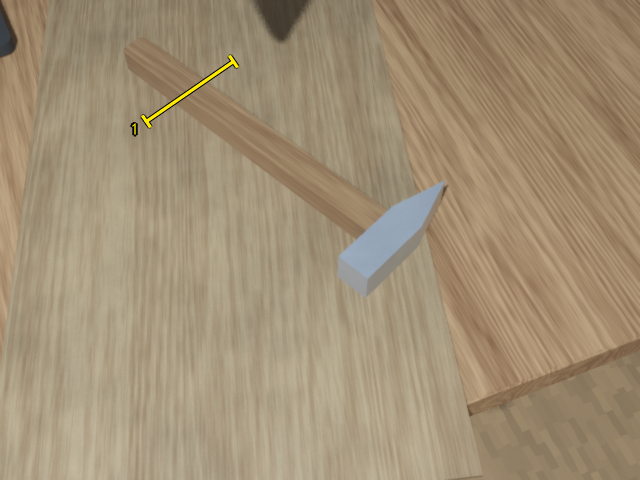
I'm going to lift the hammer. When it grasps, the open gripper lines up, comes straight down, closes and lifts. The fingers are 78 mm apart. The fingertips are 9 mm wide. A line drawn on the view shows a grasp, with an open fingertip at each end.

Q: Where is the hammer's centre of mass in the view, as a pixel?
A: (366, 223)

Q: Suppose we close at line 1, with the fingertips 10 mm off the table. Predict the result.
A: It swings in the fingers, since they grip too far from its center of mass.
